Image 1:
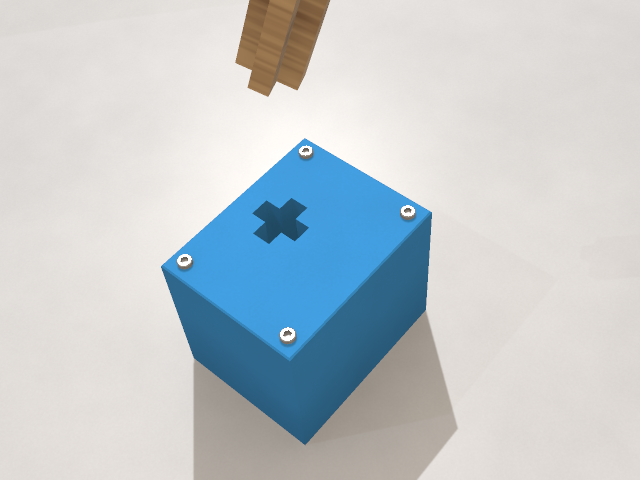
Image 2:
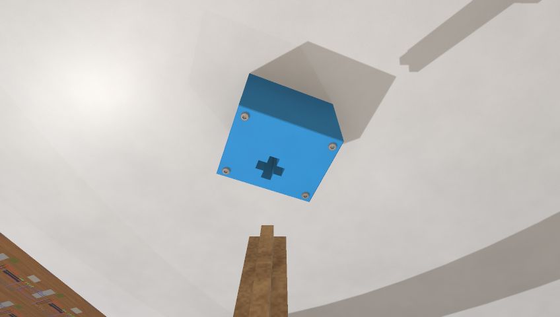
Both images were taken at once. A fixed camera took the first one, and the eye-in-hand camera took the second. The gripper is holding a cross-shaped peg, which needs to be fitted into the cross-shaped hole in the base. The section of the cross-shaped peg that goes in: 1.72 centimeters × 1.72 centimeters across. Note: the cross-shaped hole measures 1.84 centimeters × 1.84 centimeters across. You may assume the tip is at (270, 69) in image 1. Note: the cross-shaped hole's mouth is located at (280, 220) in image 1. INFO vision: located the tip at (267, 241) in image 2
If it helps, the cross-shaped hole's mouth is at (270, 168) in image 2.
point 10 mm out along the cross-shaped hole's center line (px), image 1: (277, 200)
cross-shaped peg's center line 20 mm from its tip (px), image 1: (285, 14)
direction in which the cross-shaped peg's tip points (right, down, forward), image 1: [-0.23, 0.48, 0.84]
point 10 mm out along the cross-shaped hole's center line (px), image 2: (269, 177)
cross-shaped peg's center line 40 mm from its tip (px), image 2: (262, 302)
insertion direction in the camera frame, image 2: [0.03, -0.54, 0.84]
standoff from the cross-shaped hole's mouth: 0.0672 m
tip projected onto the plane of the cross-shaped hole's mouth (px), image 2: (273, 161)
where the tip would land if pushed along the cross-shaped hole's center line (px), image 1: (293, 230)

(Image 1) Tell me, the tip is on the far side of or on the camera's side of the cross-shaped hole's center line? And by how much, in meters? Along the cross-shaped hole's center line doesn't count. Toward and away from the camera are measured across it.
camera's side, 0.0047 m

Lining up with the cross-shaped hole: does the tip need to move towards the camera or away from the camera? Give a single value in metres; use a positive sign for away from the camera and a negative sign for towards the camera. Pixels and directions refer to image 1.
0.0047

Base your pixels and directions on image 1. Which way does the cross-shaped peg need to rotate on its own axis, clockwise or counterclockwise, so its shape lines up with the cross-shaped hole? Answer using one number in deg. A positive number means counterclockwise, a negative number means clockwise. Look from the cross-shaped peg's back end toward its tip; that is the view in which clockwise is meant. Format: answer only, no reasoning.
-21

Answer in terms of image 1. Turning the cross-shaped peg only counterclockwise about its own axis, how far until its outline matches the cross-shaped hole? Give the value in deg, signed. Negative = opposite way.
-21

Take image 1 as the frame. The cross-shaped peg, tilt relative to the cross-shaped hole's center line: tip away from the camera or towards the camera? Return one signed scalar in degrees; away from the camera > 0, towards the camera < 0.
10

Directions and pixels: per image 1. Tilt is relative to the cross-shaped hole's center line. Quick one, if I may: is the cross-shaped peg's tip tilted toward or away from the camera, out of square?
Away

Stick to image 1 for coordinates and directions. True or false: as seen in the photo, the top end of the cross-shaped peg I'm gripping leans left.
False

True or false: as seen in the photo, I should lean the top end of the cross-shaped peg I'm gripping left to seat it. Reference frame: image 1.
True
